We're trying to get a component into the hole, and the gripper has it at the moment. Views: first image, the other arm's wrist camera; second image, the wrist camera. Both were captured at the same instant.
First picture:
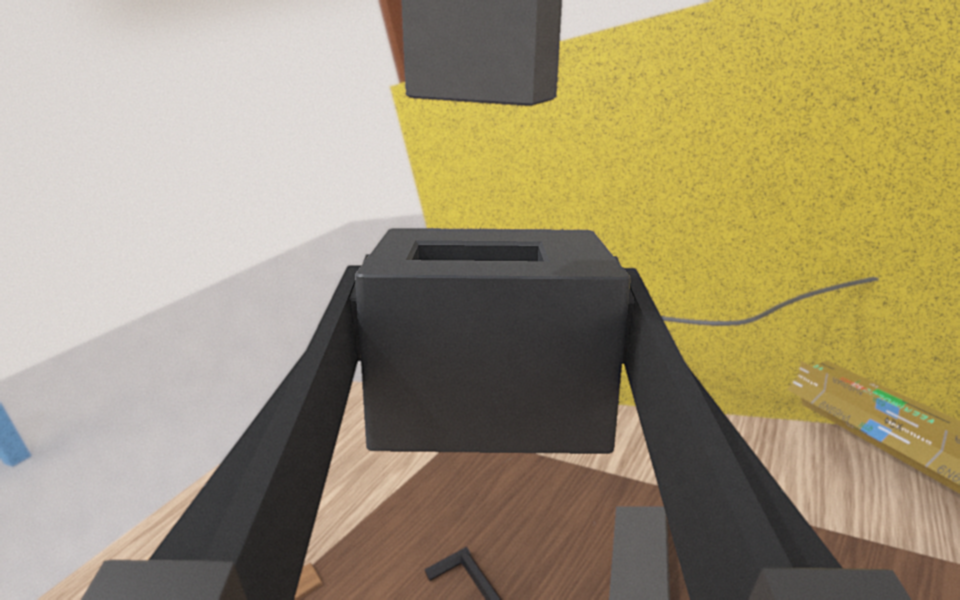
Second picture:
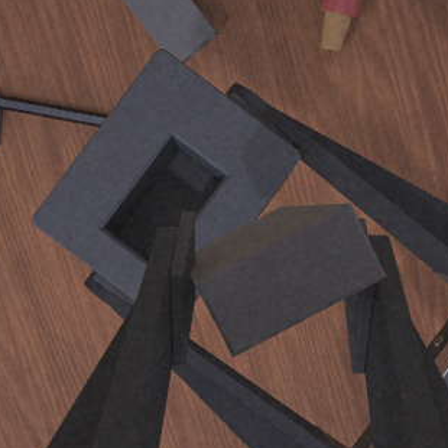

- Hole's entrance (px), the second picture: x=164, y=201
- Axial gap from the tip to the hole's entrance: 39 mm

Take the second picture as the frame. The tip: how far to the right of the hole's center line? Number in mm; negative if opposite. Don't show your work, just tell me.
23

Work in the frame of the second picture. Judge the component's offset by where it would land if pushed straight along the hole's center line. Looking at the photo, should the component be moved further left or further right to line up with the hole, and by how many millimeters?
Further left, 23 mm
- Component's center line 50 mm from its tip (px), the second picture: x=268, y=268
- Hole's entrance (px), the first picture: x=478, y=250
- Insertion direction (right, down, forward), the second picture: [-0.03, -0.03, 1.00]

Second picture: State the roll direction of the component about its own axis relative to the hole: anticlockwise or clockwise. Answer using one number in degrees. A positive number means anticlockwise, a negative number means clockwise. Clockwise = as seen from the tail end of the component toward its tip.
-25.8

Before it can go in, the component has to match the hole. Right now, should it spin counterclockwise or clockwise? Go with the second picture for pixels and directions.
counterclockwise

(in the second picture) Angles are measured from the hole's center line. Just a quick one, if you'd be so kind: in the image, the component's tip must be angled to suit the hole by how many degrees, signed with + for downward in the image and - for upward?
+3.4°

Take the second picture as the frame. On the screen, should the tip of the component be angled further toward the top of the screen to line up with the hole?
No
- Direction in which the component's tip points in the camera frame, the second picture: [-0.11, -0.09, 0.99]
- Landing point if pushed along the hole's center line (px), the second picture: x=241, y=256

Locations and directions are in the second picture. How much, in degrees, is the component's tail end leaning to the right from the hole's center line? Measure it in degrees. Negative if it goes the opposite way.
4.8

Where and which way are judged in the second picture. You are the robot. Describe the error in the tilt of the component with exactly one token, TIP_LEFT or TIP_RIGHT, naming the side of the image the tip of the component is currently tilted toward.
TIP_LEFT
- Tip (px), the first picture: x=481, y=99
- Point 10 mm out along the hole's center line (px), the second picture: x=161, y=198
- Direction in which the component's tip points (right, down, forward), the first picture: [-0.01, 0.91, 0.42]
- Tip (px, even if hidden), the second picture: x=243, y=255
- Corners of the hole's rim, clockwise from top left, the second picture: x=172, y=134, x=226, y=175, x=156, y=268, x=102, y=227
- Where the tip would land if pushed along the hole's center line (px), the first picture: x=479, y=280
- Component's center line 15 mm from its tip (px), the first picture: x=481, y=17

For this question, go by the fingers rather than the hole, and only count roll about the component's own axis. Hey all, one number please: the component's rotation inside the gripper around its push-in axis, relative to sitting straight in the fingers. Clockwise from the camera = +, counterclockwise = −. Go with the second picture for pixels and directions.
-29.2°

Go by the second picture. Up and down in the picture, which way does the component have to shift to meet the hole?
Up

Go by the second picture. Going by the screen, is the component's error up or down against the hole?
The error is down on the screen.
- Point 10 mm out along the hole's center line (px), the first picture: x=478, y=213
